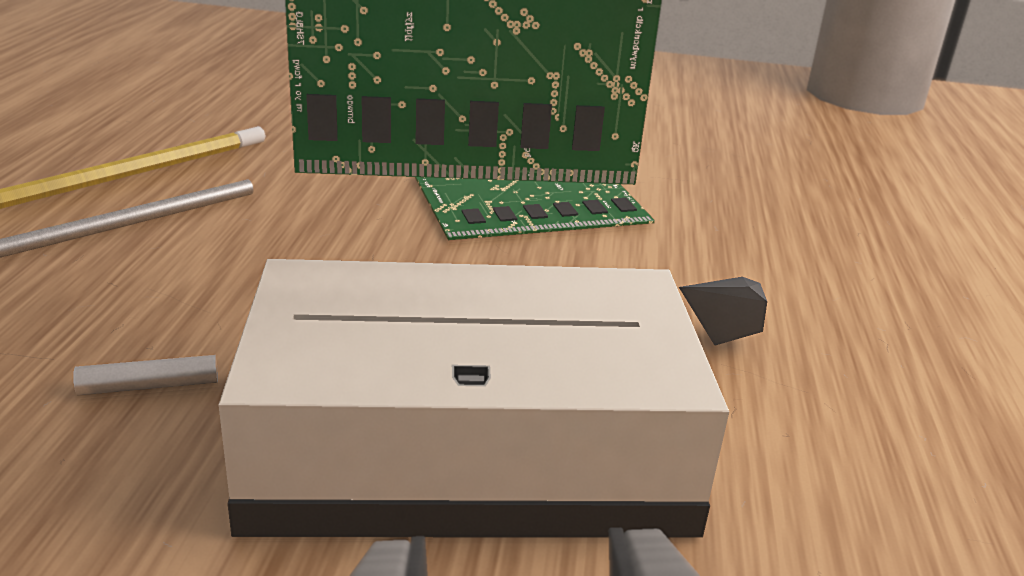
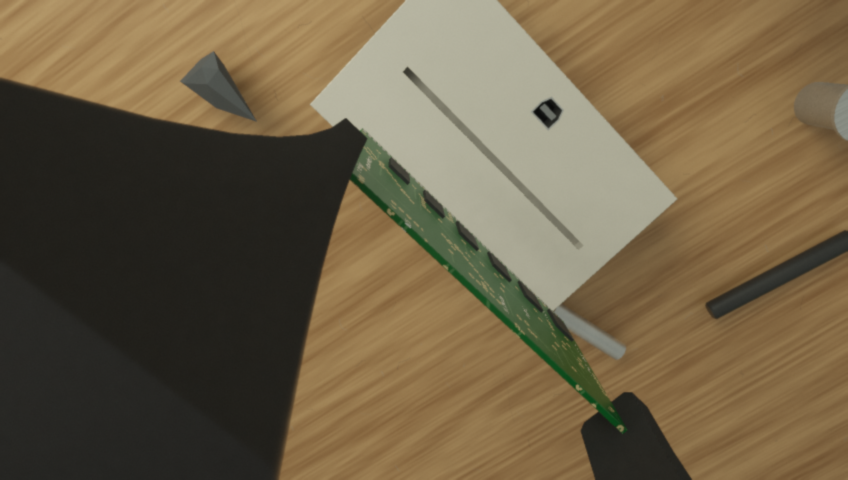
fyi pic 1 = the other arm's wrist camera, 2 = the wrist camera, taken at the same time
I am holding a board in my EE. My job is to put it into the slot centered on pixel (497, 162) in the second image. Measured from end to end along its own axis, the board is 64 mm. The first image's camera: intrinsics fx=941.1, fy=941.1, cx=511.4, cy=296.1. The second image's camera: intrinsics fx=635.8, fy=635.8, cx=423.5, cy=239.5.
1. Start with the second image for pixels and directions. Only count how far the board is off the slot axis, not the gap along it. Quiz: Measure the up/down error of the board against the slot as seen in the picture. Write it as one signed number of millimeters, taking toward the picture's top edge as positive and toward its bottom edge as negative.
-16 mm
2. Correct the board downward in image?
No
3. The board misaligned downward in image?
Yes
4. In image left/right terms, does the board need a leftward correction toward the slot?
No
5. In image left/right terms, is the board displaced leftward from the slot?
Yes
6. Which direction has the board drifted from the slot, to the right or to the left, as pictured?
It has drifted to the left.
